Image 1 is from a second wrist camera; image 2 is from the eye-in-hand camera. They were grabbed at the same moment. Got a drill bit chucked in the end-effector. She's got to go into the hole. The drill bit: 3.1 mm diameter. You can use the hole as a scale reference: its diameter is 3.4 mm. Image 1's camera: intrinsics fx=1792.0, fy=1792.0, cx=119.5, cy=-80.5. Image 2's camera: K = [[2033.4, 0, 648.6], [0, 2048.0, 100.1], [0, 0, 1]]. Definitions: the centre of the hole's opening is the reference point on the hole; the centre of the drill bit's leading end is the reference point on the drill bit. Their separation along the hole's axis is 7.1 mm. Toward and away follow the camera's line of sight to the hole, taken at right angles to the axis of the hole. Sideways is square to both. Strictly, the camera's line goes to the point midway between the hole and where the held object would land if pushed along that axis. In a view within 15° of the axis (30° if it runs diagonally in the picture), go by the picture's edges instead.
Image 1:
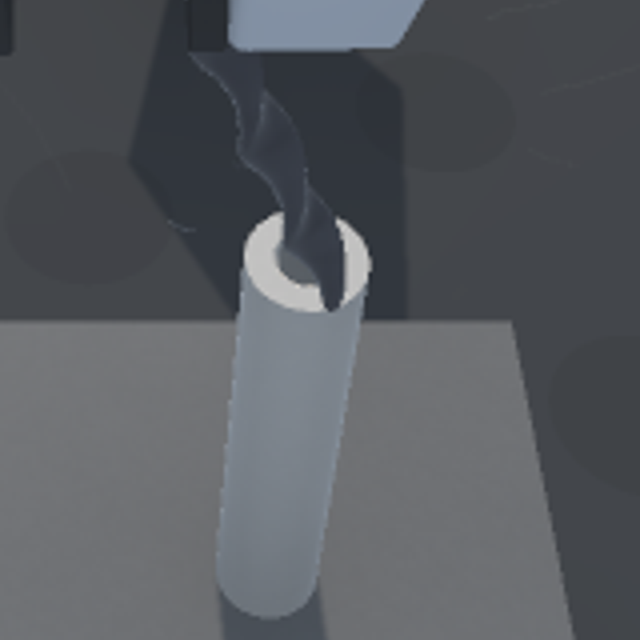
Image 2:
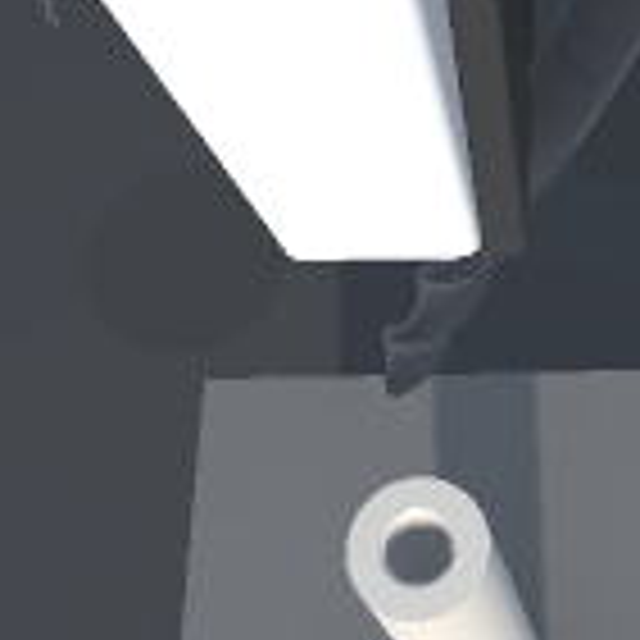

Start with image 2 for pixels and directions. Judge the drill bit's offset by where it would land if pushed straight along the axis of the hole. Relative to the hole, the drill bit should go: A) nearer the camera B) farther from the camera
A

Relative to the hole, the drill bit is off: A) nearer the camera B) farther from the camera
B

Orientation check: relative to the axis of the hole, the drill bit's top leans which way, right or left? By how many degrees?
right, 18 degrees

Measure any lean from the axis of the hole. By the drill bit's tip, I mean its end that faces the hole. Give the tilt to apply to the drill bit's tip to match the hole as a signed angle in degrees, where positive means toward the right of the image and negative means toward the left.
+18°
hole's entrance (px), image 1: (306, 259)
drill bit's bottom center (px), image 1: (333, 286)
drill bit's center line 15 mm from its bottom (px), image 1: (253, 112)
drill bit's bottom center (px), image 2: (399, 368)
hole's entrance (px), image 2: (417, 548)
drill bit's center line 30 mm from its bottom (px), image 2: (563, 90)
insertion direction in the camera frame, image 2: [0.04, 0.43, 0.90]
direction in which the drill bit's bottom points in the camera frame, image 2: [-0.30, 0.44, 0.84]
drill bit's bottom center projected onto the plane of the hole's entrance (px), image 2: (419, 411)
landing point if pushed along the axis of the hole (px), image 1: (321, 363)

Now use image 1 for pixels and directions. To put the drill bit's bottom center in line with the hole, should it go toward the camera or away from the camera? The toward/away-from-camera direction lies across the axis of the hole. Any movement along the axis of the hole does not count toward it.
away

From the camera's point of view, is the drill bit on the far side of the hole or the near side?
The near side
